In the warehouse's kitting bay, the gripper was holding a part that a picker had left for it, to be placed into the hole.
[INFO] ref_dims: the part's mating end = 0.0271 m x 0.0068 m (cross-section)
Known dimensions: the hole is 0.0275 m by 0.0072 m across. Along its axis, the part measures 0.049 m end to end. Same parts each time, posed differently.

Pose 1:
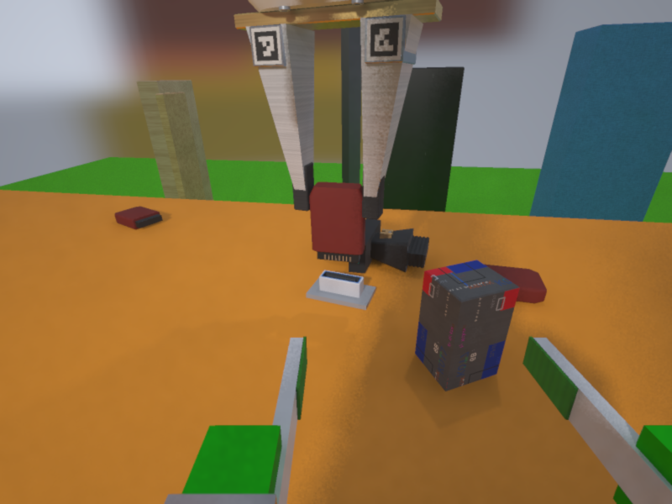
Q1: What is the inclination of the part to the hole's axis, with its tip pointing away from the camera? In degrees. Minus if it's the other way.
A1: 2

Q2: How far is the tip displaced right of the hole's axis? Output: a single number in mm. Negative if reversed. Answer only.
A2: -1.6

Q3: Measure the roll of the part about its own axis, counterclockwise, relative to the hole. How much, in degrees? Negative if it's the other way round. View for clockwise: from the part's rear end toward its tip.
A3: 9

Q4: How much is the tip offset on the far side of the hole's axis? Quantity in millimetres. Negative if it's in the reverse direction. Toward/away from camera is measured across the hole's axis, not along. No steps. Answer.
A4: -19.6

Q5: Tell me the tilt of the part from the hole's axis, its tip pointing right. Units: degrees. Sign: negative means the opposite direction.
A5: 0

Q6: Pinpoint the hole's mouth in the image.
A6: [341, 276]

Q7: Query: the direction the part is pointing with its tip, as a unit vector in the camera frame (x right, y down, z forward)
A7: [0.02, 0.88, 0.48]

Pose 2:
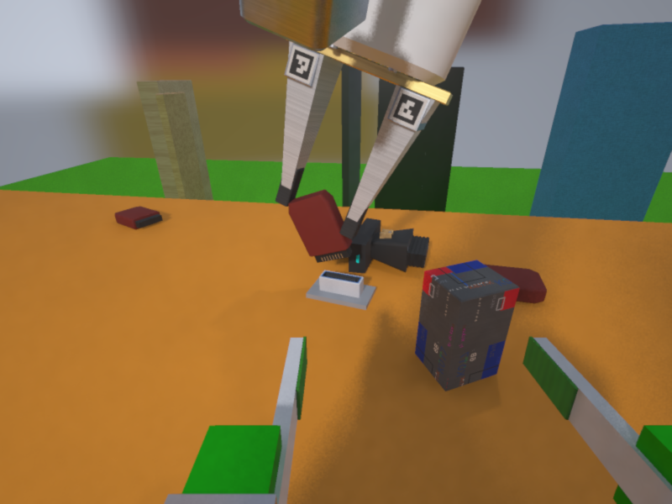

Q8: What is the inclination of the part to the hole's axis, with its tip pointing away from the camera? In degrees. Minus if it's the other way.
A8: -2

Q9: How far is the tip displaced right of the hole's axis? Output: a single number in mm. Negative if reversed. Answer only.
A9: -4.7

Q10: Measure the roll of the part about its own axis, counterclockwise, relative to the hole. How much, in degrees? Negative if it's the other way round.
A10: 0

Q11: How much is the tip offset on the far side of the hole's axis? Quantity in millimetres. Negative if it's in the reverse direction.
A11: 4.4

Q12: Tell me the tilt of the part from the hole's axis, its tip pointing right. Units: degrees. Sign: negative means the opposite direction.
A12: 21

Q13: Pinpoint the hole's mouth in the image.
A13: [341, 276]

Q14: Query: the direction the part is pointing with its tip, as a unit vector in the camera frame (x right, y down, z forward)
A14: [0.38, 0.84, 0.39]

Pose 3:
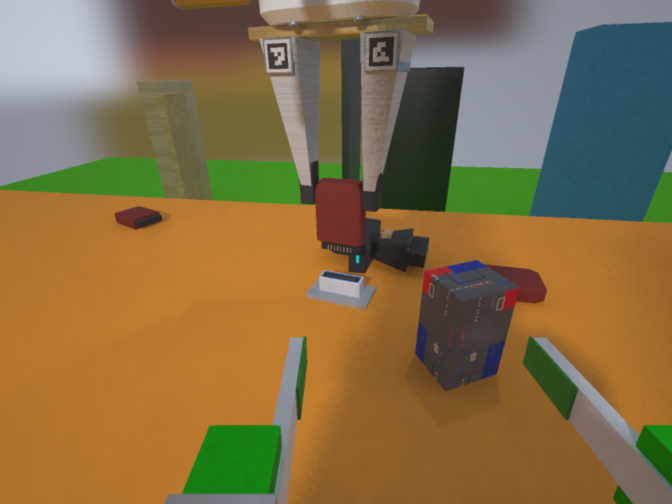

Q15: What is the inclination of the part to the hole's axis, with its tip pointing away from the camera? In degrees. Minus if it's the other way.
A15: 0

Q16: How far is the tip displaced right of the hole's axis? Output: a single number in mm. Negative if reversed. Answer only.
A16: 0.0

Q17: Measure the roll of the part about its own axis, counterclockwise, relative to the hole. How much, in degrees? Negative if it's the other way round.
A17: 0

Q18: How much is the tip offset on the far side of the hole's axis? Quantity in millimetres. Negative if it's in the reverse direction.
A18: 0.0

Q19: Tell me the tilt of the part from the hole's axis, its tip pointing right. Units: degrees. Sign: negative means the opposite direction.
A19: 0

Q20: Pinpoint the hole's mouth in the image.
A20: [341, 276]

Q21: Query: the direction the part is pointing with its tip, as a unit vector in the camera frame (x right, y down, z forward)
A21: [0.02, 0.89, 0.45]

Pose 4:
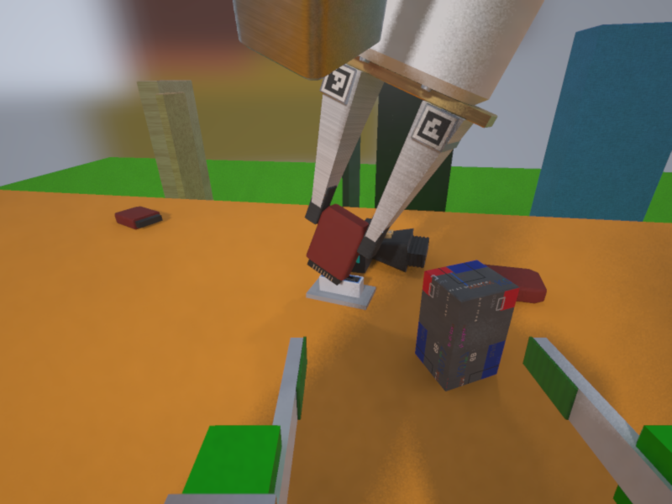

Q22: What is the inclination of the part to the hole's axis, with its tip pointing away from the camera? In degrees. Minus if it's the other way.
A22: 7

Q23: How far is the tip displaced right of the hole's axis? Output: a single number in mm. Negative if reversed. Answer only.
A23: -12.3

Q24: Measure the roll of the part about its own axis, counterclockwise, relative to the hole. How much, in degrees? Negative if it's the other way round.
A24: -10

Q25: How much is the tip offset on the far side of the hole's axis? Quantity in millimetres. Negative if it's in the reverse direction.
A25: -5.9

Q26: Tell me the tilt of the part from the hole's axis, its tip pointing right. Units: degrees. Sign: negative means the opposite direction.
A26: -21

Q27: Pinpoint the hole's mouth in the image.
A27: [341, 276]

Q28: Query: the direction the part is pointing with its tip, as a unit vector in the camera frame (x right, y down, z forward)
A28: [-0.34, 0.79, 0.51]

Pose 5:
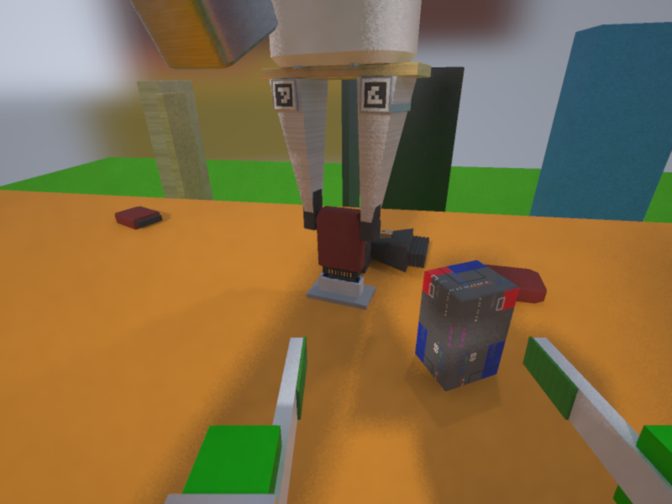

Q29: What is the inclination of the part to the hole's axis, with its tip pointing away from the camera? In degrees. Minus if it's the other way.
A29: 0

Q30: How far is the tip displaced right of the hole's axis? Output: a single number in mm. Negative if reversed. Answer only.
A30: 0.2

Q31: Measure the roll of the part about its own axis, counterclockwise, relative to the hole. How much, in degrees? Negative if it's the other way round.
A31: 0

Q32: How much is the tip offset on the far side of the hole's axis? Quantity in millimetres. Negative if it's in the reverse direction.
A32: 0.0

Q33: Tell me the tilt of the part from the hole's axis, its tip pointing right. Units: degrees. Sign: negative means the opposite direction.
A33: 0

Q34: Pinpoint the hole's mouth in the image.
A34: [341, 276]

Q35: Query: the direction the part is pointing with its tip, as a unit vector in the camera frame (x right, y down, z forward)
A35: [0.02, 0.89, 0.45]

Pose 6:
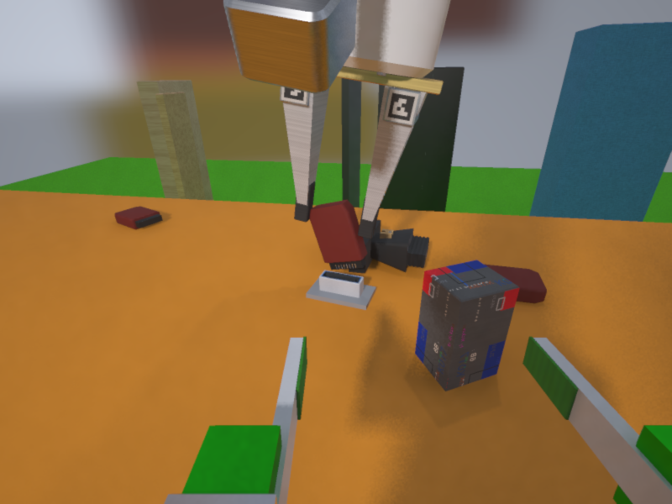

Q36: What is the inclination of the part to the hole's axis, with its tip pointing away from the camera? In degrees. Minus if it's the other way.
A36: -6

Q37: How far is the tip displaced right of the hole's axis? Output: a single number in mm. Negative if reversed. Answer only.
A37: 5.3

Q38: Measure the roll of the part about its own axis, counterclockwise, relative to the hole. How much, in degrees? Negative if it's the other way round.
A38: -6

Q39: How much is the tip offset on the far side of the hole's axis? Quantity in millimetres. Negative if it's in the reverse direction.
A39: 6.2

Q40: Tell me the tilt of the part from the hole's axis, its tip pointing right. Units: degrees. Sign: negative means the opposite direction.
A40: 16

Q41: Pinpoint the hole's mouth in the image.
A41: [341, 276]

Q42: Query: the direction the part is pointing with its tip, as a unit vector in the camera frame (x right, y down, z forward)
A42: [0.29, 0.90, 0.34]

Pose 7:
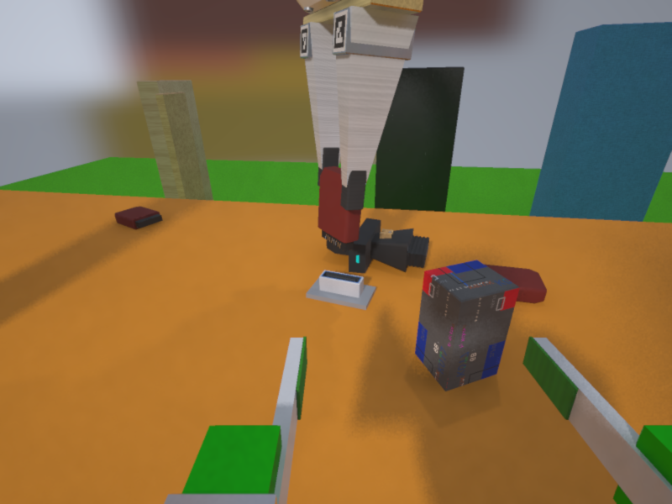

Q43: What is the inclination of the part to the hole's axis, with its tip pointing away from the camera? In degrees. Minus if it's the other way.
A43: 0

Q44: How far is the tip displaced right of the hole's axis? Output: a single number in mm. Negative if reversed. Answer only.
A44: -3.0

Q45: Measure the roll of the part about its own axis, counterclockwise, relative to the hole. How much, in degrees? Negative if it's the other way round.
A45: -32

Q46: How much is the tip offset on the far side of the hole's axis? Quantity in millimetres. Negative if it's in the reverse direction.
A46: -3.9

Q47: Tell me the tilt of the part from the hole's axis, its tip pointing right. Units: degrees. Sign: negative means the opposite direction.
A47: -5

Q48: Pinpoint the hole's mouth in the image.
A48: [341, 276]

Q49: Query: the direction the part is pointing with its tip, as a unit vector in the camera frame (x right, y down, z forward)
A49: [-0.07, 0.89, 0.44]

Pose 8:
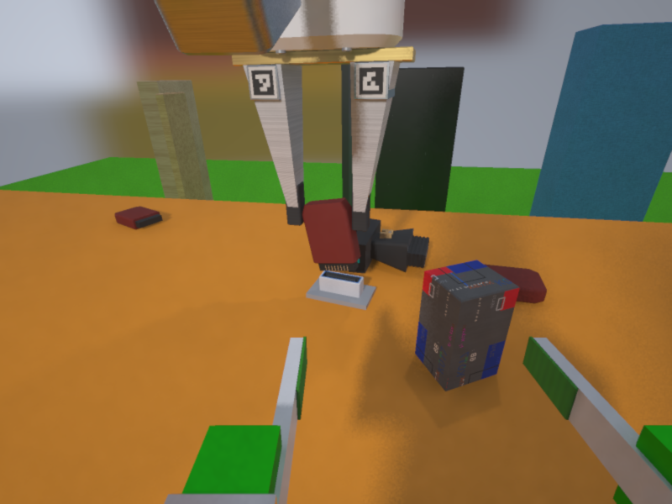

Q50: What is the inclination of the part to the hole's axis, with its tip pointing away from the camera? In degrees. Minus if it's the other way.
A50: -4

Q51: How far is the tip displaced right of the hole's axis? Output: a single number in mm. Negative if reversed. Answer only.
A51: -1.6

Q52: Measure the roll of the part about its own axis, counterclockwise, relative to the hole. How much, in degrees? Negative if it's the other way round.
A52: -1

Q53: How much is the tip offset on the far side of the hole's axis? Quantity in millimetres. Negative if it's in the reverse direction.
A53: -6.4

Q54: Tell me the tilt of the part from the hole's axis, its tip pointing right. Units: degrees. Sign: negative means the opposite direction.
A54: 10

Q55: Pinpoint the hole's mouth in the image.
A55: [341, 276]

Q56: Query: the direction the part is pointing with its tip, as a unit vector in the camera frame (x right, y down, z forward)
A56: [0.19, 0.91, 0.37]
